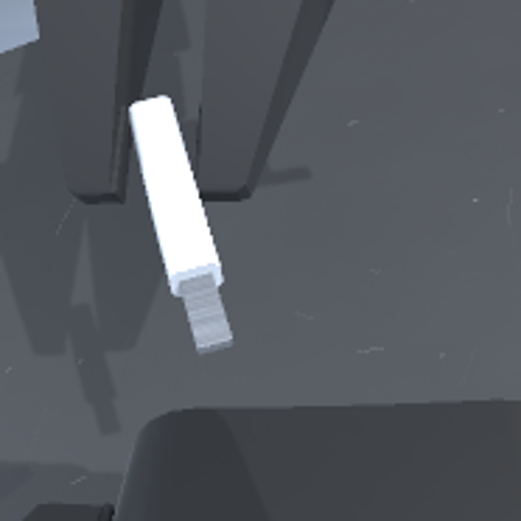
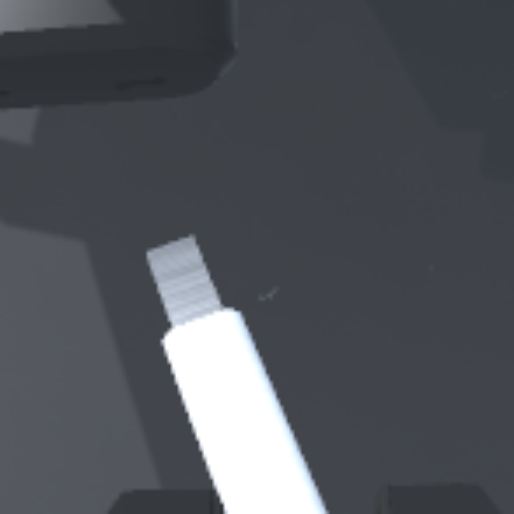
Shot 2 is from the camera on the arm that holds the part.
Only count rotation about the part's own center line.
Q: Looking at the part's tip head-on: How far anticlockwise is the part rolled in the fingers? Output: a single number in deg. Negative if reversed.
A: -5
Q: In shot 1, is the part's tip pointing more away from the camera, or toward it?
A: Toward
